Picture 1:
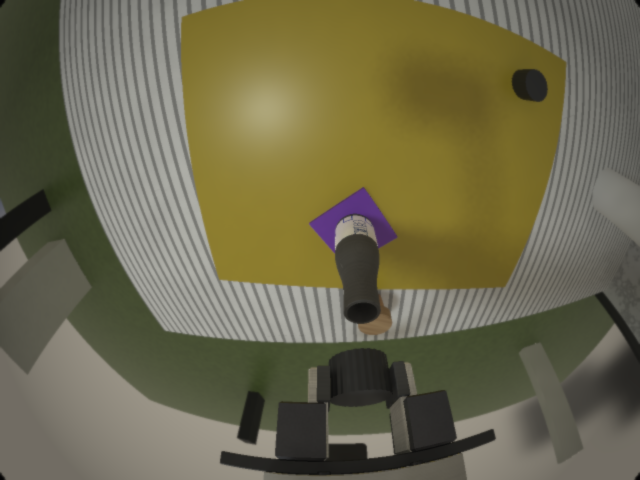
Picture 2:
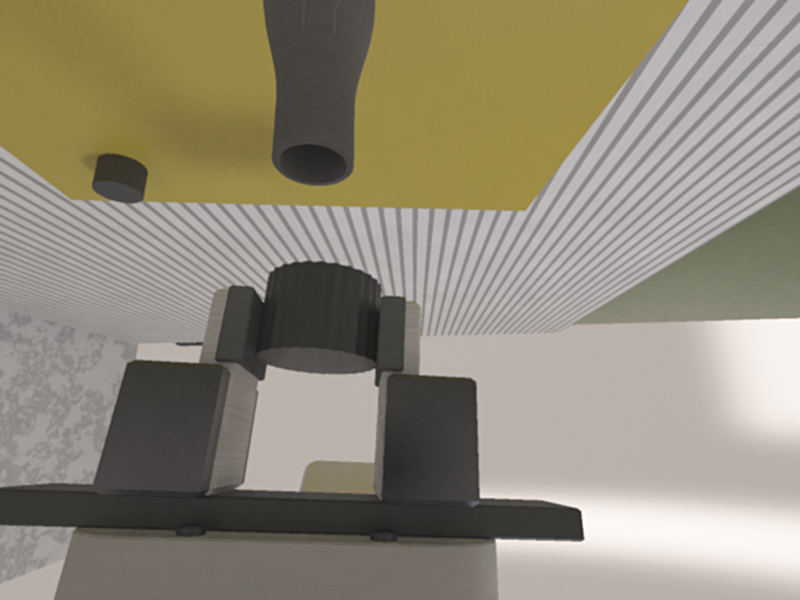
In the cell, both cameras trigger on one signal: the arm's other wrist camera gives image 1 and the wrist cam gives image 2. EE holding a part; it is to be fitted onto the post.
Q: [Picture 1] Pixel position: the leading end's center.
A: [357, 361]

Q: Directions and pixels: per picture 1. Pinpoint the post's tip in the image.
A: [362, 312]

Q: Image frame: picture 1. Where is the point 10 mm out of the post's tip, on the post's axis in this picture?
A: [363, 326]

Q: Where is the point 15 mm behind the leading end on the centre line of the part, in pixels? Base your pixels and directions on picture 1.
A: [360, 389]

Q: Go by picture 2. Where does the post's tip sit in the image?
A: [313, 165]

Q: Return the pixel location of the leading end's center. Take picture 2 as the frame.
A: [326, 285]

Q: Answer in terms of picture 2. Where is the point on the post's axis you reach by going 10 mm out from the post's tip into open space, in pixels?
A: [312, 197]

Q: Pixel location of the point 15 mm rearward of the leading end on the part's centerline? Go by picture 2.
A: [319, 342]

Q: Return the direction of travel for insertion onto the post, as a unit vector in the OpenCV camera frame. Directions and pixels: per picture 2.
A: [-0.02, -0.96, 0.28]

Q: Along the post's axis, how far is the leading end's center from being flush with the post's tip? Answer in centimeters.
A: 3.42 cm

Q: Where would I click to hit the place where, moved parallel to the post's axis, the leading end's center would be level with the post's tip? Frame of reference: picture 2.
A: [329, 169]

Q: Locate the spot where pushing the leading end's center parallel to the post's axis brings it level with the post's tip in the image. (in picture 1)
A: [355, 310]

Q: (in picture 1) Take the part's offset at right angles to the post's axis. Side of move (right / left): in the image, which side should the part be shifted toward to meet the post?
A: Right

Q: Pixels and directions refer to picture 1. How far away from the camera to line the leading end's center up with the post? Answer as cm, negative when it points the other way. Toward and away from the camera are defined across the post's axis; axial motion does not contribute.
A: 0.26

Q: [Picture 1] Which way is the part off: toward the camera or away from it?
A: Toward the camera, 2.6 mm.

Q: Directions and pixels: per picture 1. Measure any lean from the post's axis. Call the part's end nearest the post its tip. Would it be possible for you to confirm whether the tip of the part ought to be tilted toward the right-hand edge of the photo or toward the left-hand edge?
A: It ought to be tilted toward the right-hand edge.

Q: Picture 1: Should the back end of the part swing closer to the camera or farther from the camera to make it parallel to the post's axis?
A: closer
